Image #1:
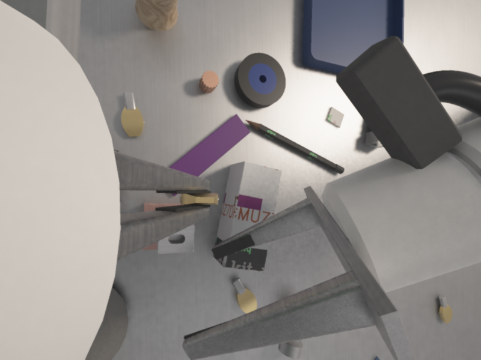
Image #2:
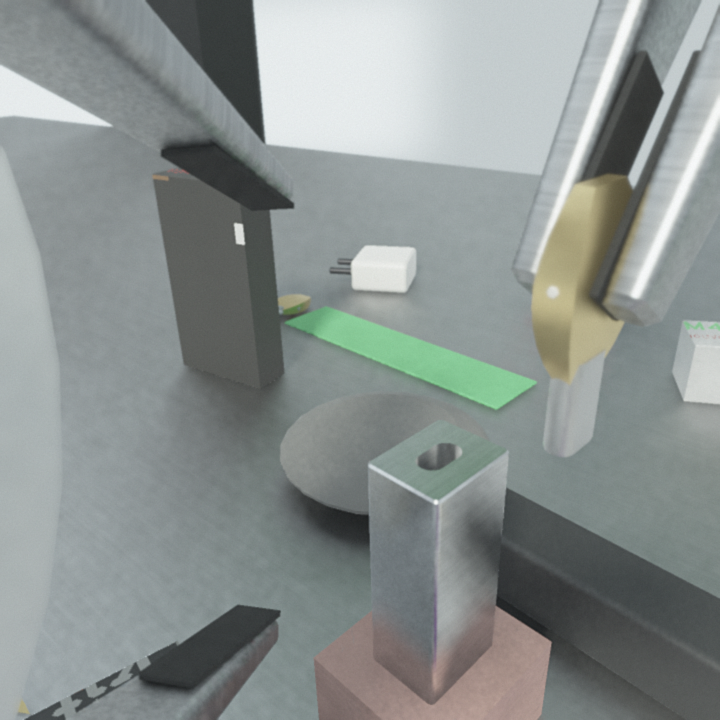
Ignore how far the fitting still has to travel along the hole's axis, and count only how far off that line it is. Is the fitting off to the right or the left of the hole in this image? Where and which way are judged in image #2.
The right

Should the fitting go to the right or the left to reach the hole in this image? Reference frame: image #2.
The left

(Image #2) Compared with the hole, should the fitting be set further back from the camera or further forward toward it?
Further back
